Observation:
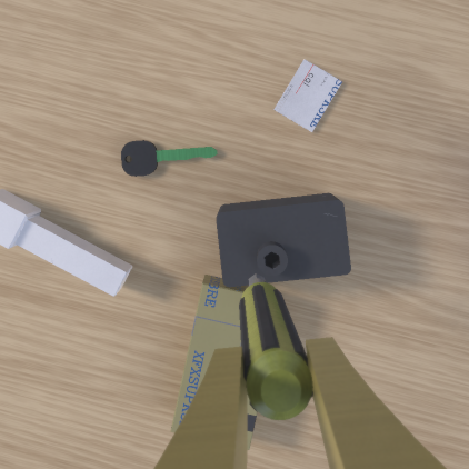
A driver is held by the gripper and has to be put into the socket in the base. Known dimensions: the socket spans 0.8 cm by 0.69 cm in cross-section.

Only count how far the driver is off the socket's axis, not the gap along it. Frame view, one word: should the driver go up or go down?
up

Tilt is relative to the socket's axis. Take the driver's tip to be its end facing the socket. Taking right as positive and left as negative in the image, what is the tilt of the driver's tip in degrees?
-2°

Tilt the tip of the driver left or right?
Right

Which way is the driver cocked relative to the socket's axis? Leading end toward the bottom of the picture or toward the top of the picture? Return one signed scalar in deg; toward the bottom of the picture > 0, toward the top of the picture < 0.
4

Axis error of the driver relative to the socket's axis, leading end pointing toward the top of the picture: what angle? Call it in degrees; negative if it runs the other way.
-4
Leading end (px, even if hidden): x=256, y=282
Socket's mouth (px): x=272, y=260
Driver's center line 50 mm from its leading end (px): x=264, y=315
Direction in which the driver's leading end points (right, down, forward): [-0.01, 0.09, 1.00]
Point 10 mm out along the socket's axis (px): x=273, y=265
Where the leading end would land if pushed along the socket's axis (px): x=255, y=265
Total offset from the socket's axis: 8.1 mm
